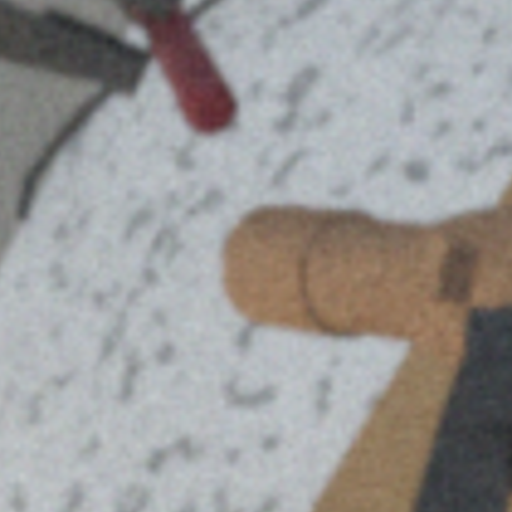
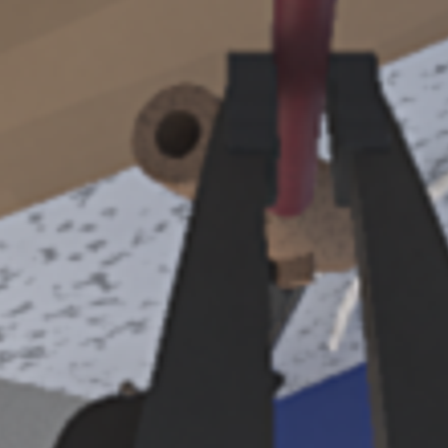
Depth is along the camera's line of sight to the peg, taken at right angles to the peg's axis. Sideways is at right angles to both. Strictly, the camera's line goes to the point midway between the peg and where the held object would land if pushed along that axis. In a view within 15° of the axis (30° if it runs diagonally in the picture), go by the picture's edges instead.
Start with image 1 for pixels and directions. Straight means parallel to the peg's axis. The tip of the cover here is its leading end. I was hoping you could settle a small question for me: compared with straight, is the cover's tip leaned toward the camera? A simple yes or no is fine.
No
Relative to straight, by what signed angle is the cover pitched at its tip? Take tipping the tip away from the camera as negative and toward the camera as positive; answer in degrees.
-4°
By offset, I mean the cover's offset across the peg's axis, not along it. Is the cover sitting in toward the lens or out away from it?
out
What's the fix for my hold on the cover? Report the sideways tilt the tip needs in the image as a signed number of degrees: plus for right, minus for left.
30°
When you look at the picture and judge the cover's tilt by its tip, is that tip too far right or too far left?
The tip is too far left.
